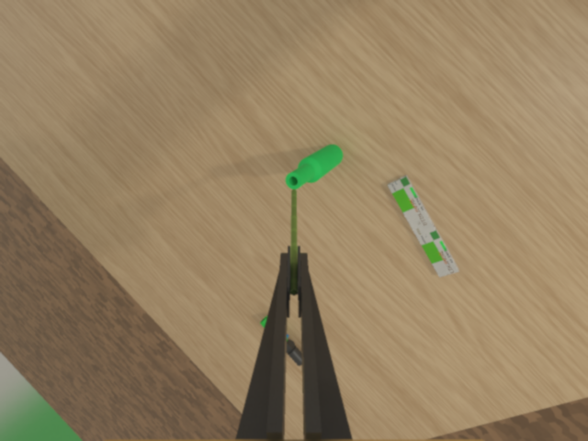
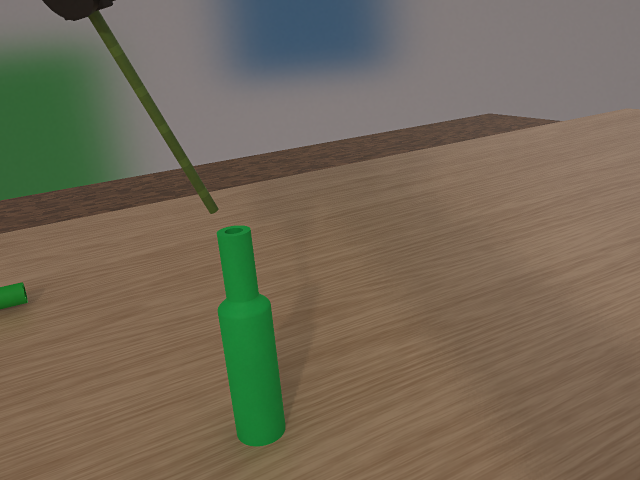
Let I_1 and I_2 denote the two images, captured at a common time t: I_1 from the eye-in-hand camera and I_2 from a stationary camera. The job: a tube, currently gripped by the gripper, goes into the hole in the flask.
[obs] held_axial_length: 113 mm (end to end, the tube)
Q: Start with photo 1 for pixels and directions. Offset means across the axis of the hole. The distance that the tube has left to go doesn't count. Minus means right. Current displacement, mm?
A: -5.4 mm
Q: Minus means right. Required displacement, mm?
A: 5.4 mm
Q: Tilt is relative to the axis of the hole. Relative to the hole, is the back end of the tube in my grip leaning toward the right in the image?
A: Yes
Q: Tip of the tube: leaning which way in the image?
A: Left
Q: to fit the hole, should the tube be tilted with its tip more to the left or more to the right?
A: right
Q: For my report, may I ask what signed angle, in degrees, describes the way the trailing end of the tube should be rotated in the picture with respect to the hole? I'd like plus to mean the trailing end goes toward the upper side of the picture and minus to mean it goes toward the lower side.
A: +8.1°
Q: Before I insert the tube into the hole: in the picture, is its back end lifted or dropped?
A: Dropped
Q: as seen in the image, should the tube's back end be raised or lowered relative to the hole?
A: it should be raised.
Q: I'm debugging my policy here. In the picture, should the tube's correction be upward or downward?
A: Upward
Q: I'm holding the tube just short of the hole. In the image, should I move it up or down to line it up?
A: up
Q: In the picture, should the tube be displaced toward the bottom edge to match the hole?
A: No
